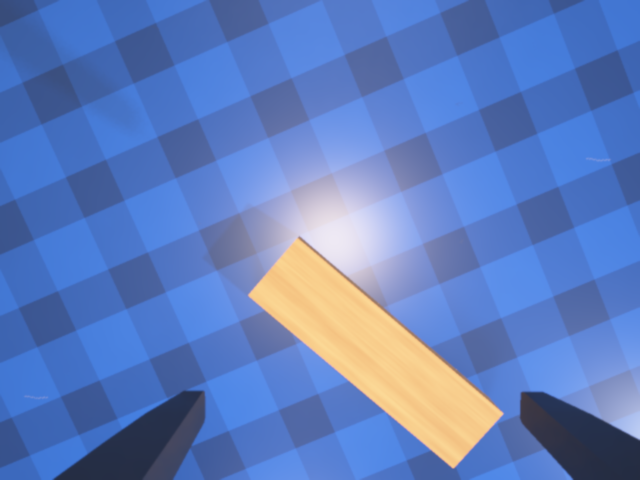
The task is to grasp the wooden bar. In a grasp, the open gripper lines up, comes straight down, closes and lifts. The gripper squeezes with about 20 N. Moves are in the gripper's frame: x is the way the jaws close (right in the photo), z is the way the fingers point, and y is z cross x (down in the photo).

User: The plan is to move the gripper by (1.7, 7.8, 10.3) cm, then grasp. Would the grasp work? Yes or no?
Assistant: No

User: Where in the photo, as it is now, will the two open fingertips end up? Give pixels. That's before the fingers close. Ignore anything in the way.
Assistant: (286, 460) and (465, 461)
